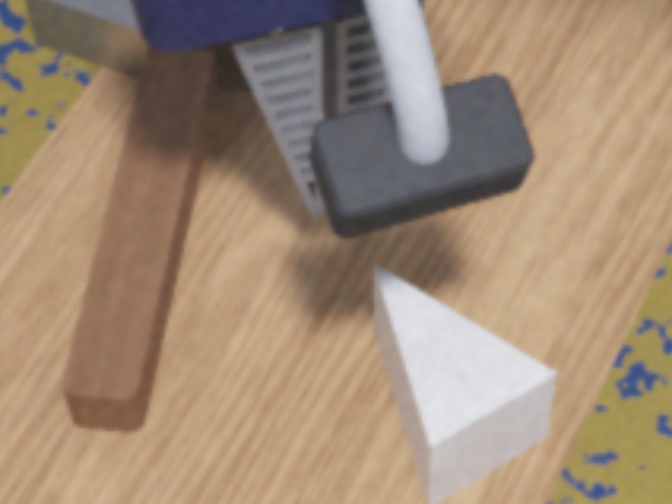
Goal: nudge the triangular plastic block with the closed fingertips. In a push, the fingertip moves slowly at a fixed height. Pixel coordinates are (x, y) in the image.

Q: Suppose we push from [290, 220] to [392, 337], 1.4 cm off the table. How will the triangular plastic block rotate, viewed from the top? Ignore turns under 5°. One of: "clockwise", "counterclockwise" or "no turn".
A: no turn
